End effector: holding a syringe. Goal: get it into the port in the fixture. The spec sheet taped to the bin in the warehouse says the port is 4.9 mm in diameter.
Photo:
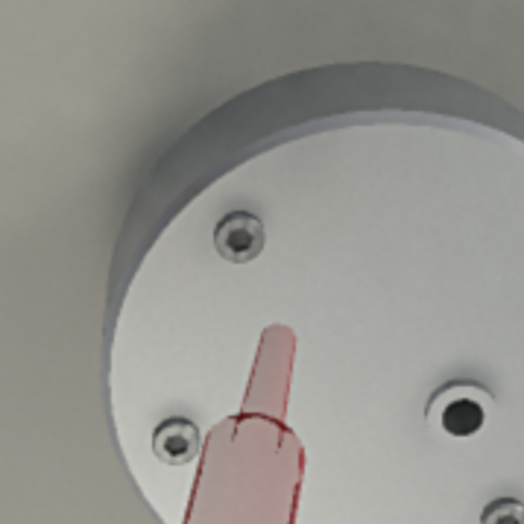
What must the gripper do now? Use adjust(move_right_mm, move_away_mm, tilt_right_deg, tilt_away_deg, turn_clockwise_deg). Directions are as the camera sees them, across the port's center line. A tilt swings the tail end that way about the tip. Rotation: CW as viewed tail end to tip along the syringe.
adjust(16.8, 21.9, 11, -3, 0)
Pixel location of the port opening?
[462, 417]
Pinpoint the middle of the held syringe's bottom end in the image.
[278, 339]
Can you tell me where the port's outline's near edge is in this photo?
[458, 399]
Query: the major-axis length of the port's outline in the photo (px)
43
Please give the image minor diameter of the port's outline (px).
37
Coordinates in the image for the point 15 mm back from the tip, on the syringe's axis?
[261, 418]
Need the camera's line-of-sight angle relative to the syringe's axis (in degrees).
31
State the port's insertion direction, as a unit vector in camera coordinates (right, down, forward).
[0.00, -0.41, 0.91]
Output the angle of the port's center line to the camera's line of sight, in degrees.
28
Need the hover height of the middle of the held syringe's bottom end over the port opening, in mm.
15
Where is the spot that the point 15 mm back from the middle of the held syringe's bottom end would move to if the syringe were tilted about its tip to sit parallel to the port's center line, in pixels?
[288, 404]
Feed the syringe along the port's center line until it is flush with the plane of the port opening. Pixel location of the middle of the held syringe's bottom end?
[270, 285]
